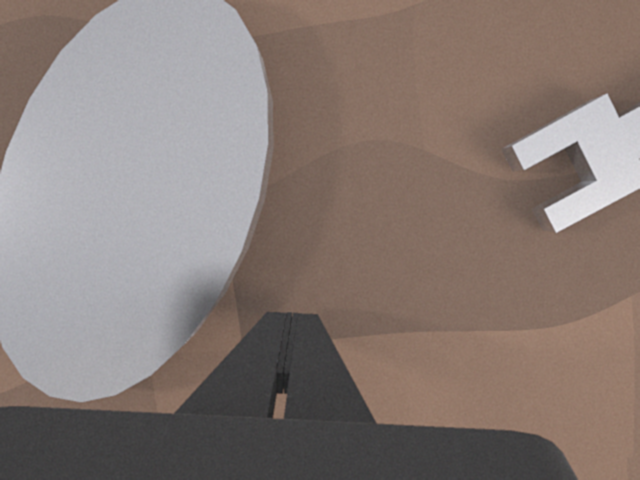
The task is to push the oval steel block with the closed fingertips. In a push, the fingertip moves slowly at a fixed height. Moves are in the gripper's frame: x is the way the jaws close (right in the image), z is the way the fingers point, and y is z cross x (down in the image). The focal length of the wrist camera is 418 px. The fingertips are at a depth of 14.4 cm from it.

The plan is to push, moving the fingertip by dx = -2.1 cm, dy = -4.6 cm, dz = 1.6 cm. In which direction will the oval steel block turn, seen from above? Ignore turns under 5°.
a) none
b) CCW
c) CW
b

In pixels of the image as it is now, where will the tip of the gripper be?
(234, 176)

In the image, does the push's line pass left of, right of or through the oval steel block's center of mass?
Right of it

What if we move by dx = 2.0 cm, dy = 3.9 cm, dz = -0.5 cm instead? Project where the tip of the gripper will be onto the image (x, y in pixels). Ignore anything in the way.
(342, 417)

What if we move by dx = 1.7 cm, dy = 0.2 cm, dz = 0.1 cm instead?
(340, 325)

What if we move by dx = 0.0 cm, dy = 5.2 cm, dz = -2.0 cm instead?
(286, 477)
